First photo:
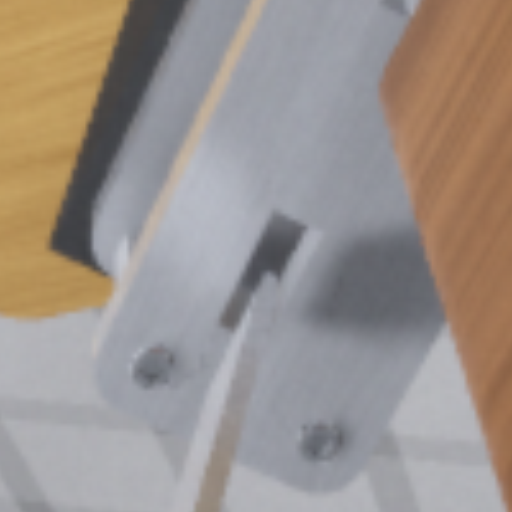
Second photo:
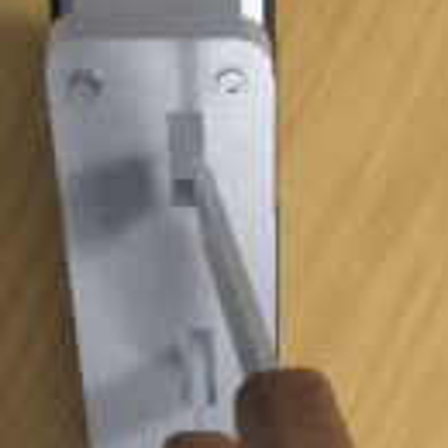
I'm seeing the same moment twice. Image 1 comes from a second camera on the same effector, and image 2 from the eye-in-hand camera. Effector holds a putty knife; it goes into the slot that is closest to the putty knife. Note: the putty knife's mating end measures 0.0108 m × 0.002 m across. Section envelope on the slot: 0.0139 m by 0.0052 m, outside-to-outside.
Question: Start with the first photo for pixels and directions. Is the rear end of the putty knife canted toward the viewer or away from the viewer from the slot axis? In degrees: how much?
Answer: 0°
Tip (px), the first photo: [251, 312]
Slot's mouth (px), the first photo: [263, 289]
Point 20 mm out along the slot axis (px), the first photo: [275, 367]
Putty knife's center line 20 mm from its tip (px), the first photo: [225, 402]
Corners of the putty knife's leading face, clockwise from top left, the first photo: [265, 271], [275, 276], [238, 352], [228, 347]
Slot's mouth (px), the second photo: [186, 160]
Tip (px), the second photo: [198, 184]
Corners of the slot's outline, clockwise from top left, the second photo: [164, 111], [203, 111], [207, 207], [170, 207]
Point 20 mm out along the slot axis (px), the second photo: [189, 244]
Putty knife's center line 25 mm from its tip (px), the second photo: [227, 273]
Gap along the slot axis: 6.7 mm
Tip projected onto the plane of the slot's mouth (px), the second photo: [197, 157]
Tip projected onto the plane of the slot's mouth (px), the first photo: [248, 287]
